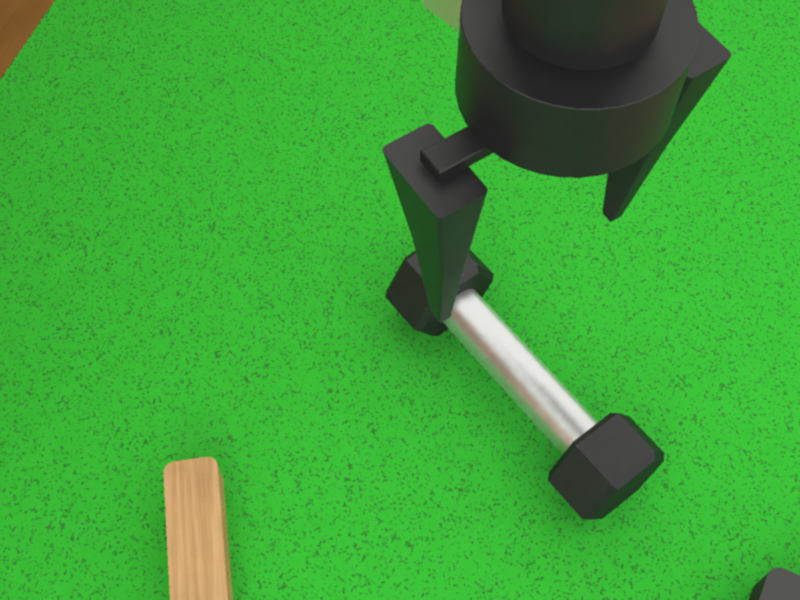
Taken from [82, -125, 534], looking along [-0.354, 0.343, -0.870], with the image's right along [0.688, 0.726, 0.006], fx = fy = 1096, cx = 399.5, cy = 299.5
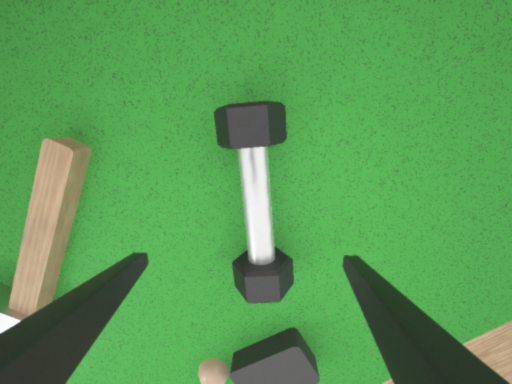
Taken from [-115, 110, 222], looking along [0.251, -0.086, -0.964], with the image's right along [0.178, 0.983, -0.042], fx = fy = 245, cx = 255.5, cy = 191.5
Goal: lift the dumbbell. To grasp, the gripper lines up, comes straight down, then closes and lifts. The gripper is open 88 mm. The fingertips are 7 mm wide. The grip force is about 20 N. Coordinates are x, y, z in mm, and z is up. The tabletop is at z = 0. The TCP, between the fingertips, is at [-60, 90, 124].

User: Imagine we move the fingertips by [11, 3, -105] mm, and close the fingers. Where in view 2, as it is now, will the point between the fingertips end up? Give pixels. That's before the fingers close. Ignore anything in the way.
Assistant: [260, 207]

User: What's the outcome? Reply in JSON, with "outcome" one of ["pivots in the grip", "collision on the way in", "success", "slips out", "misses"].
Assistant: {"outcome": "success"}
